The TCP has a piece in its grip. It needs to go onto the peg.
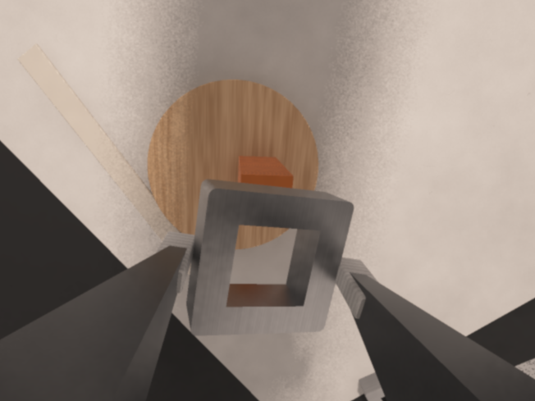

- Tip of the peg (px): (265, 200)
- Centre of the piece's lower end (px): (258, 249)
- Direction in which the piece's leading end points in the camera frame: [-0.25, -0.26, 0.93]
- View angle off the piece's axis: 30°
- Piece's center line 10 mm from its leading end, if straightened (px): (260, 263)
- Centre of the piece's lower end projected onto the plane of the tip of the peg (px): (252, 217)
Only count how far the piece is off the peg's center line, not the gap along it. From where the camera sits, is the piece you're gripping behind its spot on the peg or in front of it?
Behind
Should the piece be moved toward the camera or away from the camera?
toward the camera
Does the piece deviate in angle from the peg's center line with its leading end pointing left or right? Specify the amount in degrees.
14° left
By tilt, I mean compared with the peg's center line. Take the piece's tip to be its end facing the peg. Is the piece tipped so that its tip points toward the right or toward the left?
Its tip points toward the left.
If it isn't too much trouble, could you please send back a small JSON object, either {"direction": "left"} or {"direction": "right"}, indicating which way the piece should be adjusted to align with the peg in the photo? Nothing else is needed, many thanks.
{"direction": "right"}
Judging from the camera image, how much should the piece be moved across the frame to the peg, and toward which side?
7.6 mm toward the right
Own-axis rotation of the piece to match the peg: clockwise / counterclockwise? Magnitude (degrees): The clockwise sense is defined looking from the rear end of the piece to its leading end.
7° counterclockwise
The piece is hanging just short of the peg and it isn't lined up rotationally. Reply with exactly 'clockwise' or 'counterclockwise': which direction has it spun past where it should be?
clockwise
